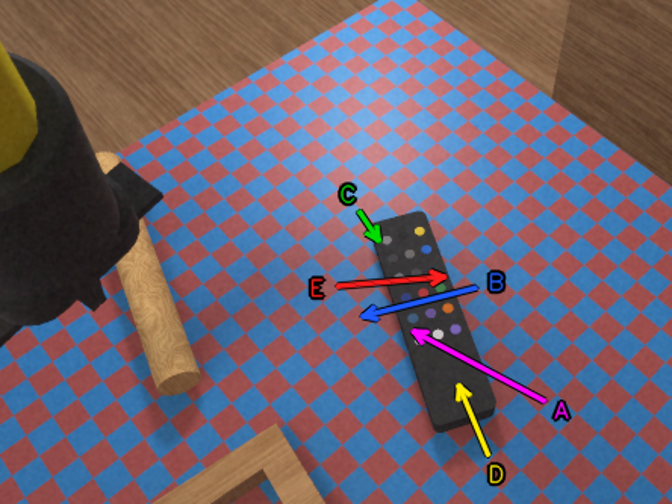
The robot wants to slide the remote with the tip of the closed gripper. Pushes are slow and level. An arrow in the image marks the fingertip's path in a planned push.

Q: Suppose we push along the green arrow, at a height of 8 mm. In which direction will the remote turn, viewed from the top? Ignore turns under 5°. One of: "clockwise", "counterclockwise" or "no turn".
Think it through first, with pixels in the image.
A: The push goes from (359, 211) to (378, 240).
In the image, it goes mostly down.
The center of mass is at (429, 313).
The push's line passes through the center of mass.
Pushing down, through the center of mass, slides it with almost no turn.
Answer: no turn
